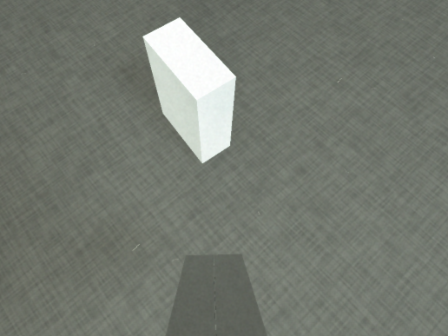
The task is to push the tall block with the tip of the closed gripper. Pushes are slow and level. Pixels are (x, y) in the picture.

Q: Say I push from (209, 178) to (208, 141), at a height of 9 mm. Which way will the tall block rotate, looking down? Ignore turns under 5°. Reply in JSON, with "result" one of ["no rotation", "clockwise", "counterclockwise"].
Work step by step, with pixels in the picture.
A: In the picture, it goes mostly up.
The center of mass is at (192, 98). Projected to the push's height, it's at (194, 123).
The push's line passes right of the center of mass.
Pushing up, right of the center of mass, turns it counterclockwise.
Answer: {"result": "counterclockwise"}
